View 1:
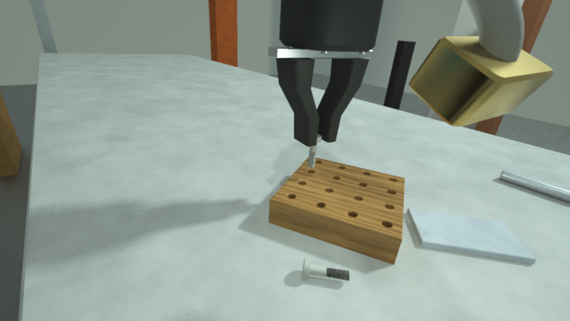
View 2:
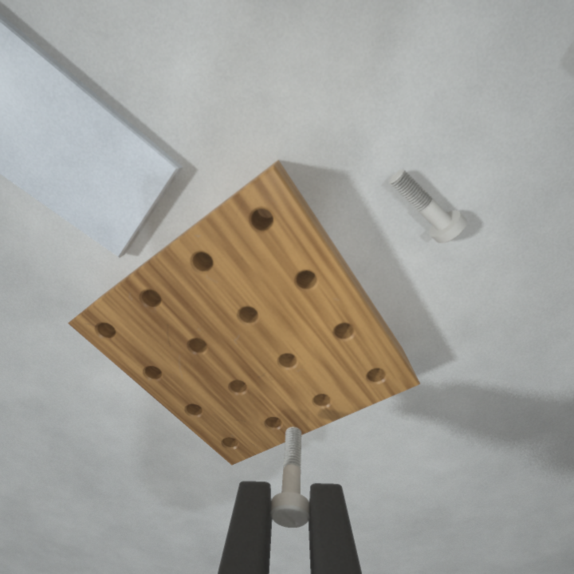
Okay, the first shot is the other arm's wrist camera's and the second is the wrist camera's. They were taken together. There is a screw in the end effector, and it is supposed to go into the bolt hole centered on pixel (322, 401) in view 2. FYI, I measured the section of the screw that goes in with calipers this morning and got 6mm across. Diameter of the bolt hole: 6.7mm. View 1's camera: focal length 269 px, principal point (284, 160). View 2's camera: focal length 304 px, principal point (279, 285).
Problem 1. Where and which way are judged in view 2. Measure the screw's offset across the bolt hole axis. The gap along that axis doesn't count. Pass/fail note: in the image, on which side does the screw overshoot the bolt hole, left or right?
Left

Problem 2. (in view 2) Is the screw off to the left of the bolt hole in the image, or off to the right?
It's off to the left.

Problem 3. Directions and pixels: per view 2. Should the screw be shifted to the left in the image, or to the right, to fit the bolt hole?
It should be shifted to the right.

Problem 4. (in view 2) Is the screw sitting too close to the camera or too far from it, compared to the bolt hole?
Too far

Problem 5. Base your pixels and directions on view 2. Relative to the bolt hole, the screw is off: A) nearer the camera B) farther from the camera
B

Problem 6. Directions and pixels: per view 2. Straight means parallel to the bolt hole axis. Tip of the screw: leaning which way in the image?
Right

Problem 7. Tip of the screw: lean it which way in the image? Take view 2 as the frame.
Left
